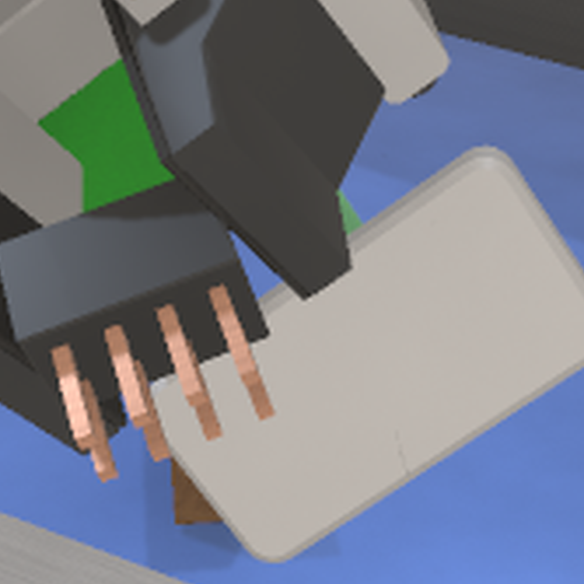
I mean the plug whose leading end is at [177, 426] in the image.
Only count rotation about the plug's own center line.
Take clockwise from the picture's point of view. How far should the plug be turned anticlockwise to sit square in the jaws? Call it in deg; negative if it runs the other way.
+19
